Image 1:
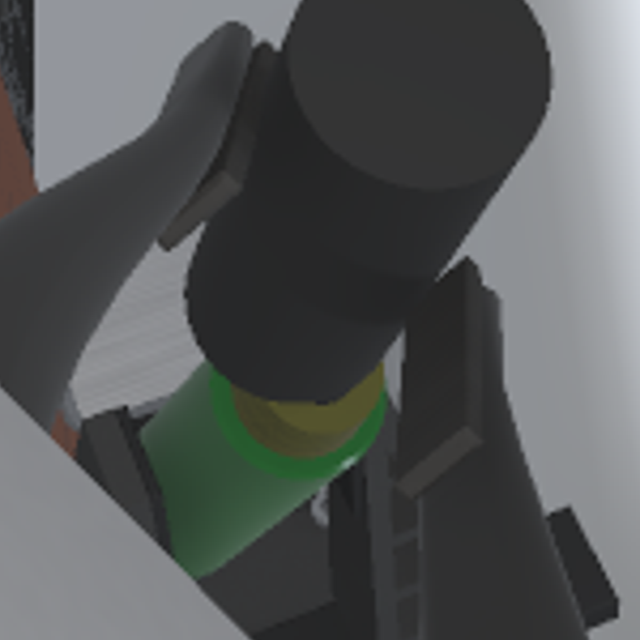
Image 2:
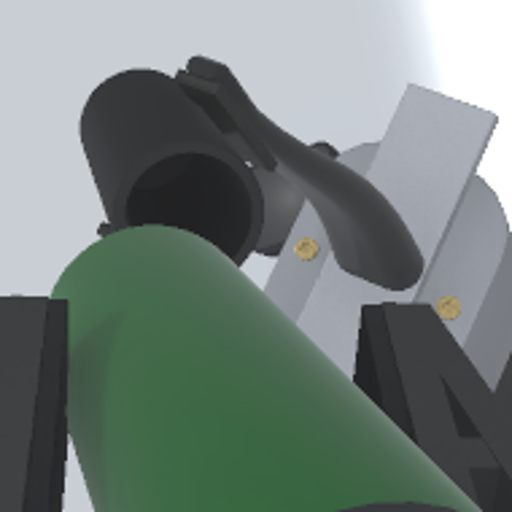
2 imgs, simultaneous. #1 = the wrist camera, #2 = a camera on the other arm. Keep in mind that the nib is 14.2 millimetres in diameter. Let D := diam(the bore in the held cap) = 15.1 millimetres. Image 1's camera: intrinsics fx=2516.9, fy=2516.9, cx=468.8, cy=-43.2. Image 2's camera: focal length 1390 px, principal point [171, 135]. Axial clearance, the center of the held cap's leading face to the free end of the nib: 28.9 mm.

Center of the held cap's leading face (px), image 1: [291, 299]
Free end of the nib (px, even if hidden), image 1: [334, 355]
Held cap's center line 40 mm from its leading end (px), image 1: [394, 112]
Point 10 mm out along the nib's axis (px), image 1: [363, 328]
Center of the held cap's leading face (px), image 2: [188, 215]
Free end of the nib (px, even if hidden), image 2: [125, 290]
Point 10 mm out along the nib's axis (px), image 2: [110, 266]
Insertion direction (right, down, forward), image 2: [0.18, 0.14, -0.97]
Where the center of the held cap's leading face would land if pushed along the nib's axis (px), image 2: [246, 273]
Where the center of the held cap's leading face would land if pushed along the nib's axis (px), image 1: [216, 381]
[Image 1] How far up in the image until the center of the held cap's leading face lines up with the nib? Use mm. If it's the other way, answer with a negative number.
3
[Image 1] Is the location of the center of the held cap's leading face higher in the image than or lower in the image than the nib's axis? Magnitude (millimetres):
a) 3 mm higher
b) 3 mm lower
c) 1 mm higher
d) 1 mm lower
b
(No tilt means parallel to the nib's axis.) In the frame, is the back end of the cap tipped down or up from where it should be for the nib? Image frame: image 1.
up
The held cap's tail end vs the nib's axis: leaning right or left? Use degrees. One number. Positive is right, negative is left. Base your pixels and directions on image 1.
-4
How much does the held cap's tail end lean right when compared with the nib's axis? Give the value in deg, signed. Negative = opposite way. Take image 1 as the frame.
-4
